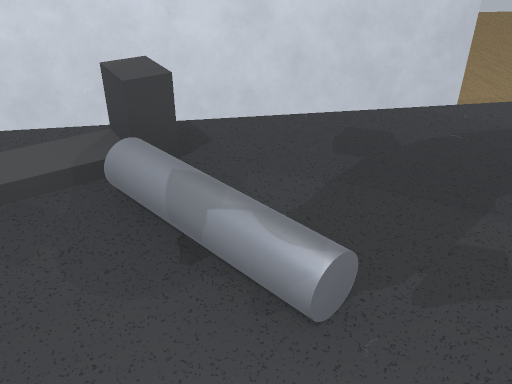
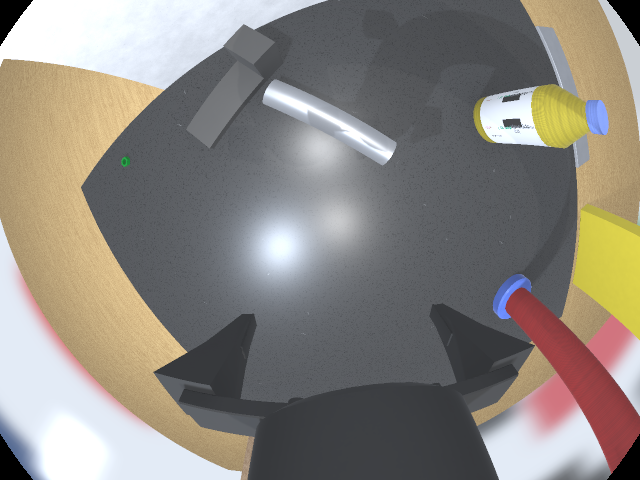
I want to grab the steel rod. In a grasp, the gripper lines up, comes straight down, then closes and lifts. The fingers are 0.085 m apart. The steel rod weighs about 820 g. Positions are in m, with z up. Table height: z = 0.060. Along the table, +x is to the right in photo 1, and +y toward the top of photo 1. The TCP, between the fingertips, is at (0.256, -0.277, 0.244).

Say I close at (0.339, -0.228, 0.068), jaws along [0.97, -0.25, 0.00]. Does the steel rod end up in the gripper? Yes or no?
No
